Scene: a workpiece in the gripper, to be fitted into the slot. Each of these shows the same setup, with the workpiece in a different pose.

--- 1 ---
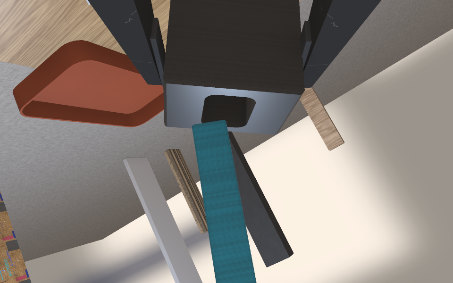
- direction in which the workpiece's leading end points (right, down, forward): [-0.17, -0.93, 0.34]

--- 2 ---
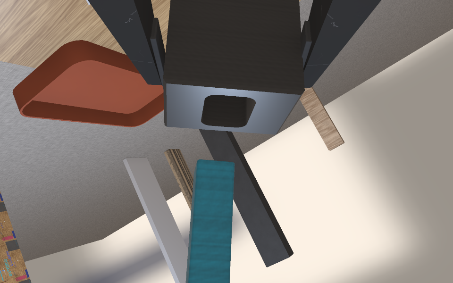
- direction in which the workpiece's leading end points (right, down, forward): [0.05, -0.95, 0.32]
